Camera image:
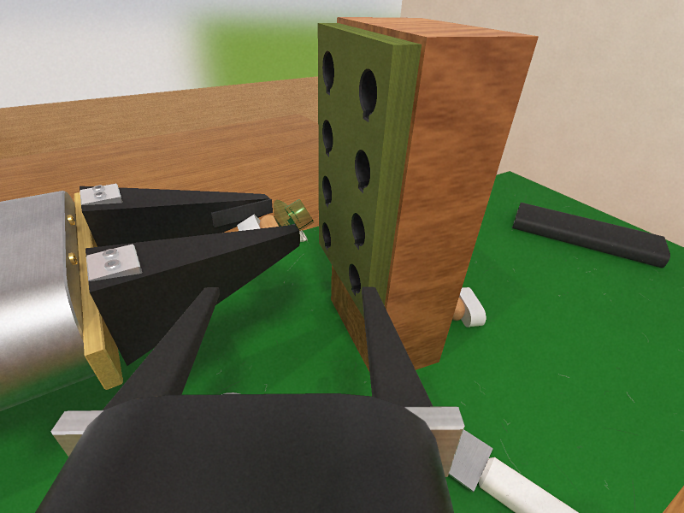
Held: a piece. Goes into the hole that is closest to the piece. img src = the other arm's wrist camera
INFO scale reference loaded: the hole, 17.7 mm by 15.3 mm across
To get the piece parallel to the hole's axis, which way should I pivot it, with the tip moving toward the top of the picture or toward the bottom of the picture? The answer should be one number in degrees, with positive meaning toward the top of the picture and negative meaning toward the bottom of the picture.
-23.5
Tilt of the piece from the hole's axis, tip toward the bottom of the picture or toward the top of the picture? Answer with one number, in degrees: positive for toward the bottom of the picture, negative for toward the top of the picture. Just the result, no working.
-23.5
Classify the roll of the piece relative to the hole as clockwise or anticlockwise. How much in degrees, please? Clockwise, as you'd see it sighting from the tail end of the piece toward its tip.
Clockwise, 5.5°
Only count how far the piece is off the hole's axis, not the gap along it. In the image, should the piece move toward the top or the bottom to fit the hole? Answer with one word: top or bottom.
top
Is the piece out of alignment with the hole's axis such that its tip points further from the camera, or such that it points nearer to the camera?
Nearer
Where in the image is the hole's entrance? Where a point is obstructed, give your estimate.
[326, 190]
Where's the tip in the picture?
[306, 209]
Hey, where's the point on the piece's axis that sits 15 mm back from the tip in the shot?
[284, 223]
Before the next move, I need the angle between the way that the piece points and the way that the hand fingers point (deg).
28.6°
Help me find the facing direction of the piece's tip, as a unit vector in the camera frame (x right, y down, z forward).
[0.84, -0.54, 0.01]
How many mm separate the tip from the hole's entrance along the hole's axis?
14.7 mm
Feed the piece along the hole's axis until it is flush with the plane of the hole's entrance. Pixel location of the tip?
[330, 205]
